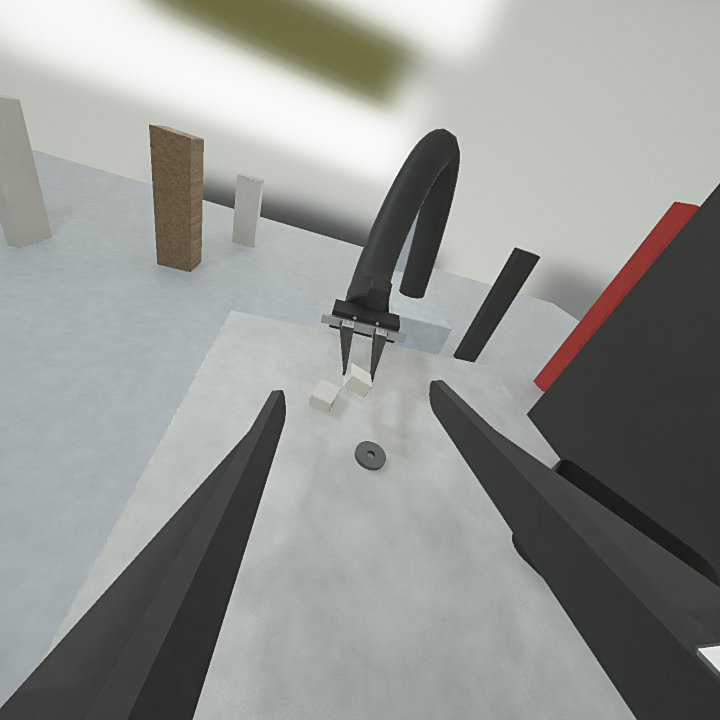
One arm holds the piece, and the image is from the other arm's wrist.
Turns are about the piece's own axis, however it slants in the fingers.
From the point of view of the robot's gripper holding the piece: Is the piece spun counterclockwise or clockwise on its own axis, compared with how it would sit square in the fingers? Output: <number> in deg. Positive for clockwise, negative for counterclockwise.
-19
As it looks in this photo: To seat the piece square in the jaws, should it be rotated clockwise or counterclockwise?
Counterclockwise
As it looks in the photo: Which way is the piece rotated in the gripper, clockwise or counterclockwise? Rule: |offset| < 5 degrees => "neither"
Clockwise
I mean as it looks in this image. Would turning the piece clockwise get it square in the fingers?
No
